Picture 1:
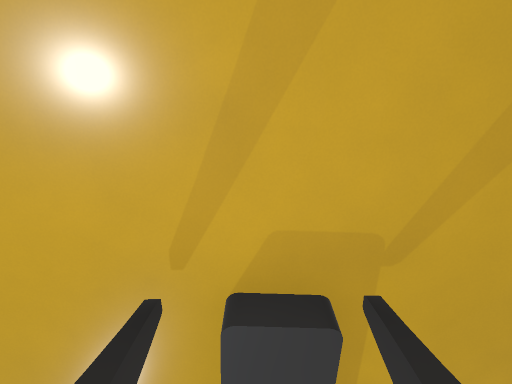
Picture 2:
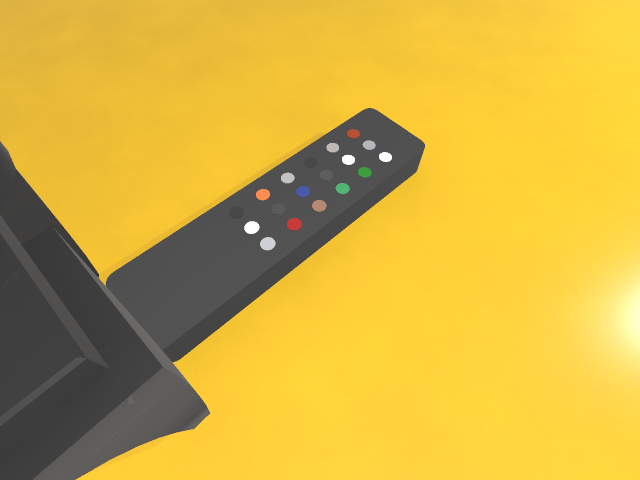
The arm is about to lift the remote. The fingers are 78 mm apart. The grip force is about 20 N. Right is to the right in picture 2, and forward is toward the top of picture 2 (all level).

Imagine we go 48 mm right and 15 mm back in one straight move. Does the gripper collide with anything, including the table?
Yes.
